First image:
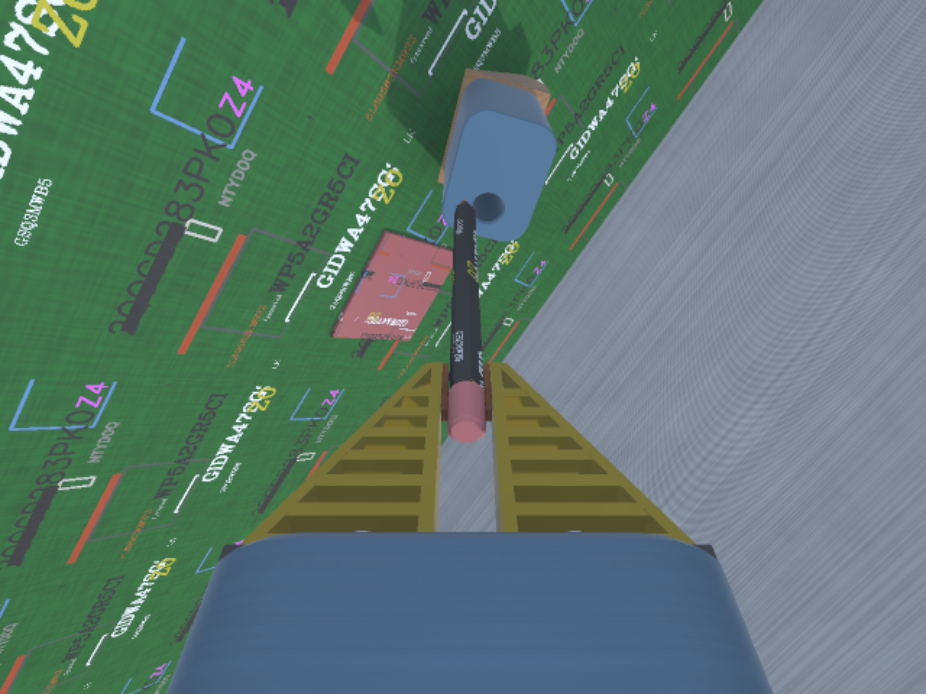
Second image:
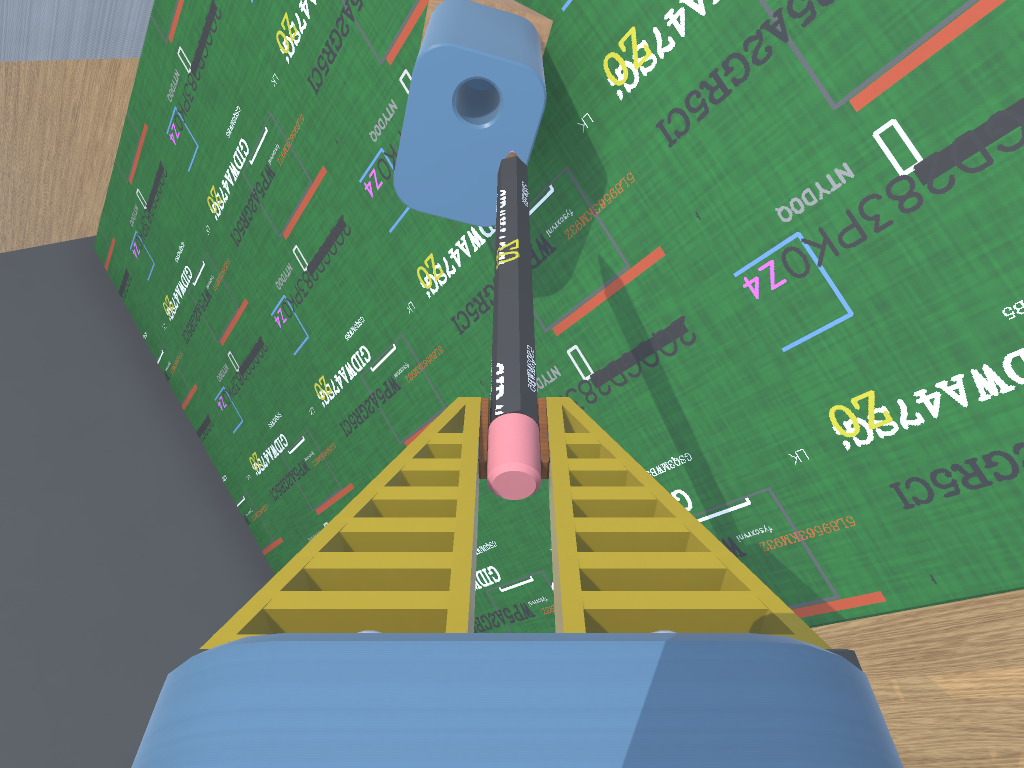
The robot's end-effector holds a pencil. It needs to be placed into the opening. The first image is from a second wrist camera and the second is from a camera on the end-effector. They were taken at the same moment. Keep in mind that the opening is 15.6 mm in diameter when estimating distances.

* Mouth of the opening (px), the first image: (487, 208)
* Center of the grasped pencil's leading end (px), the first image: (464, 200)
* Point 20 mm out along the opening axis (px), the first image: (489, 225)
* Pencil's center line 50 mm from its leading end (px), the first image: (465, 250)
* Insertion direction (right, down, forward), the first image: [0.00, -0.62, 0.78]
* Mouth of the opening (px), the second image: (477, 103)
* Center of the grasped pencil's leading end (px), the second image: (512, 152)
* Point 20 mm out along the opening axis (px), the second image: (475, 124)
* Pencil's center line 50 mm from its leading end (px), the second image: (512, 224)
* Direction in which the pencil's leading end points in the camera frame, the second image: [0.00, -0.64, 0.77]
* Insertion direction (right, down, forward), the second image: [0.00, -0.64, 0.77]
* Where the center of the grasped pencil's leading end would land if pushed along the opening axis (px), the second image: (512, 134)
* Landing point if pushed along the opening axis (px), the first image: (464, 187)

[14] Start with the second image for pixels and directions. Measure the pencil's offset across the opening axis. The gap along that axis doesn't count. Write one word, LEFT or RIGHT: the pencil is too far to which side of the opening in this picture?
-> RIGHT

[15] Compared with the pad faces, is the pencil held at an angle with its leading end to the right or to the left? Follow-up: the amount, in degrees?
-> 0 degrees

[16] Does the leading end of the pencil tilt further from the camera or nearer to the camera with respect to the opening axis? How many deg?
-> 0 degrees

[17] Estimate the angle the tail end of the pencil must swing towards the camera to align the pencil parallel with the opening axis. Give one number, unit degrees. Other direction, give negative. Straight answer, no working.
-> 0

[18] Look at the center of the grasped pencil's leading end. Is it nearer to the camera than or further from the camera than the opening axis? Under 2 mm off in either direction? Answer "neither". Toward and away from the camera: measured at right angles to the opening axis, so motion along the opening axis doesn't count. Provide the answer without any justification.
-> Further

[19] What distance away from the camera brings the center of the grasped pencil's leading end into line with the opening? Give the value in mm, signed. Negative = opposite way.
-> -10.1

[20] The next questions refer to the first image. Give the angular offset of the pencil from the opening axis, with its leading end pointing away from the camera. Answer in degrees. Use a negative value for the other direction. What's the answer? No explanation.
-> 0

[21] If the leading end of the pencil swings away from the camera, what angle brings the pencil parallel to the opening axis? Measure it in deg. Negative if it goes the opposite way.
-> 0
